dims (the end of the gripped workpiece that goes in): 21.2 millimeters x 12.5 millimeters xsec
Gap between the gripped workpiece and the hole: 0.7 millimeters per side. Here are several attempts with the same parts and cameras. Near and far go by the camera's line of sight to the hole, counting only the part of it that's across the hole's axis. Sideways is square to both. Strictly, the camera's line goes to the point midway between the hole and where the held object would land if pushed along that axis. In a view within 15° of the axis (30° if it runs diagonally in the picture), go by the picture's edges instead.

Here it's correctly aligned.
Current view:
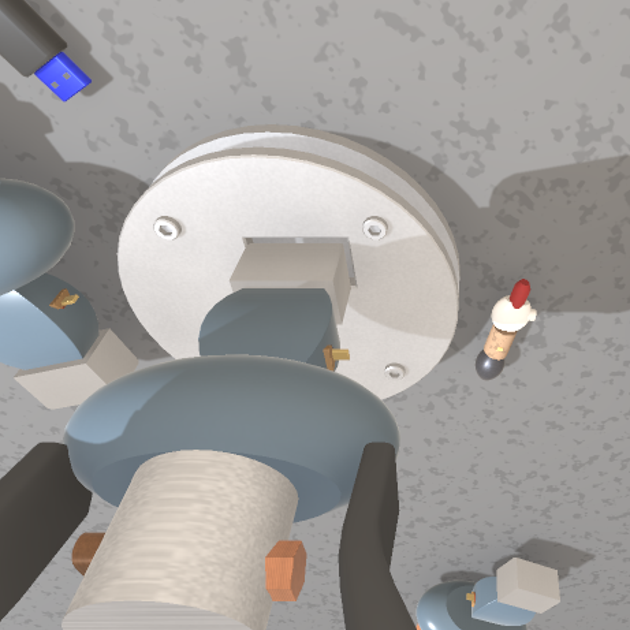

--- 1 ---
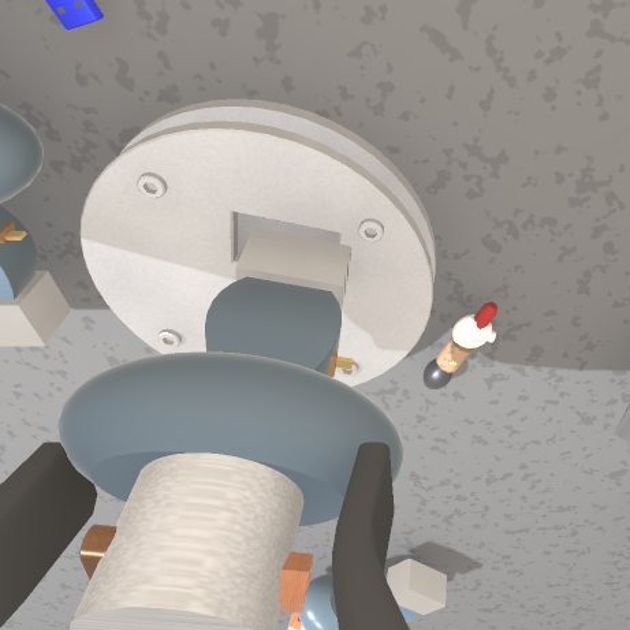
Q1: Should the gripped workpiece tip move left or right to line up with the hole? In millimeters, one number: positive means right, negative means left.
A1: -4.2
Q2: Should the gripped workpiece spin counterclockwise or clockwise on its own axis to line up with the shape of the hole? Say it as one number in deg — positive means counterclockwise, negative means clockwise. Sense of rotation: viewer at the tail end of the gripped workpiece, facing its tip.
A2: 0
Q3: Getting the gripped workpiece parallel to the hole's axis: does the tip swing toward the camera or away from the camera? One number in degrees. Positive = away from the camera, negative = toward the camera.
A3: 1
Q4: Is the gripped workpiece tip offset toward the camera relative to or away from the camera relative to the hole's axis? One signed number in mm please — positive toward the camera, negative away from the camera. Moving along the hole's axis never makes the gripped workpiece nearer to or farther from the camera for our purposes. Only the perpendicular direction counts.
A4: -0.3
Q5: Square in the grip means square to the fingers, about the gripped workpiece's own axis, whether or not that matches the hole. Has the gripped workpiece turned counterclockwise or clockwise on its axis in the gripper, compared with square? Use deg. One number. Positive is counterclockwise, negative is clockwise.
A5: -14
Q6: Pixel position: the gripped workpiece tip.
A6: [302, 257]
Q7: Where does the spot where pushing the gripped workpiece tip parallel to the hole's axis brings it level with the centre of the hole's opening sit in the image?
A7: [303, 256]

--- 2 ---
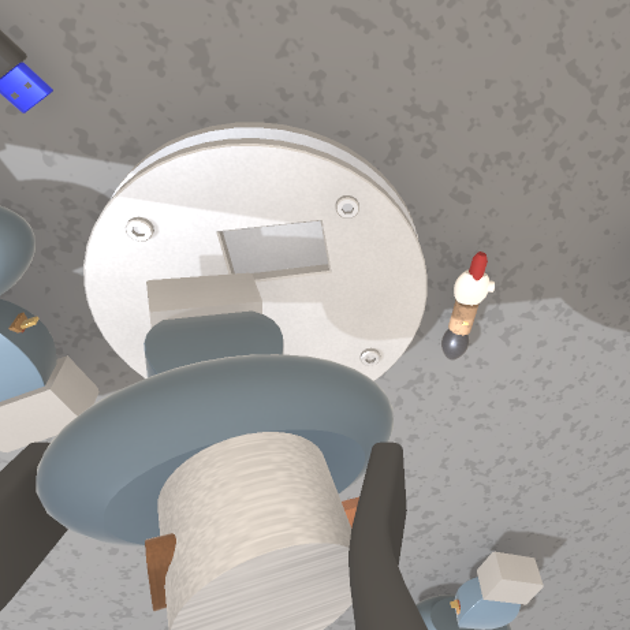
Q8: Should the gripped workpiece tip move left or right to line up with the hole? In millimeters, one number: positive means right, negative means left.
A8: 13.9
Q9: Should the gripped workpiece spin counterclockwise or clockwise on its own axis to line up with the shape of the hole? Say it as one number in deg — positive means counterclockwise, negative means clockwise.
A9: 12
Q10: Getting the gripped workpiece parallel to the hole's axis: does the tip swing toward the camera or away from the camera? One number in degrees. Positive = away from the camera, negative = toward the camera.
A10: -6
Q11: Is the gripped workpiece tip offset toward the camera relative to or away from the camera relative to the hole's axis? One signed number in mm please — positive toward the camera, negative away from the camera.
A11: -10.4
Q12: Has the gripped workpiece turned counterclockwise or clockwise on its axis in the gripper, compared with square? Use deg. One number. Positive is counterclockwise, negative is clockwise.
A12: -11
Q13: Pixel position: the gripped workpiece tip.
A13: [201, 299]
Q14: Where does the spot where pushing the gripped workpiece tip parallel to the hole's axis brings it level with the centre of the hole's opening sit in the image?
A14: [207, 278]

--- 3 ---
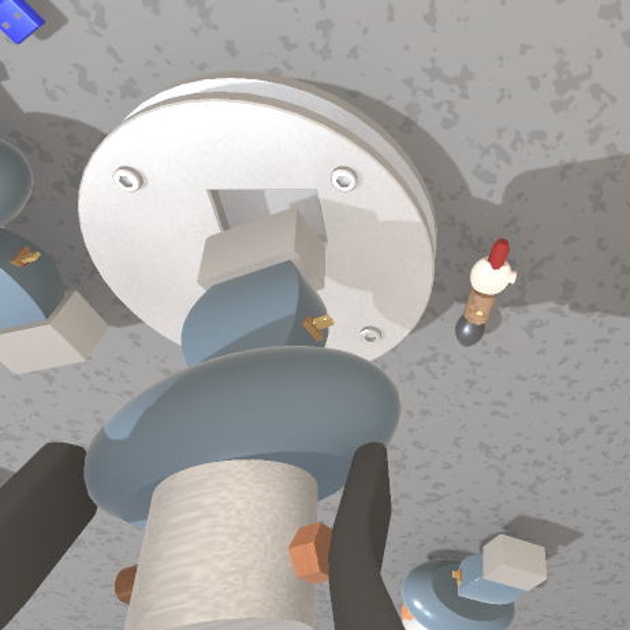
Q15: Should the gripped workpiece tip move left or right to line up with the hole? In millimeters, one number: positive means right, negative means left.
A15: -1.4
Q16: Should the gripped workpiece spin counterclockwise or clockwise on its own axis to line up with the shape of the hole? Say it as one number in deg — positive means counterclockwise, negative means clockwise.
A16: -17
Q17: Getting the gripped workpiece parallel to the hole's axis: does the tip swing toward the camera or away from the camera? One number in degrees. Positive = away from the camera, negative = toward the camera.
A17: 2
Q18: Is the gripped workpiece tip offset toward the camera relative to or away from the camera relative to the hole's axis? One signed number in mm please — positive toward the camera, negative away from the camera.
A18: -2.5
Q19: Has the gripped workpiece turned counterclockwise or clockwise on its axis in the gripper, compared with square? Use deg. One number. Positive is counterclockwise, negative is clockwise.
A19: 17
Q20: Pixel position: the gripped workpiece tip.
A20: [267, 239]
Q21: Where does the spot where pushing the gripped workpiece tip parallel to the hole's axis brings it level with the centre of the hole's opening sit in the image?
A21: [272, 229]
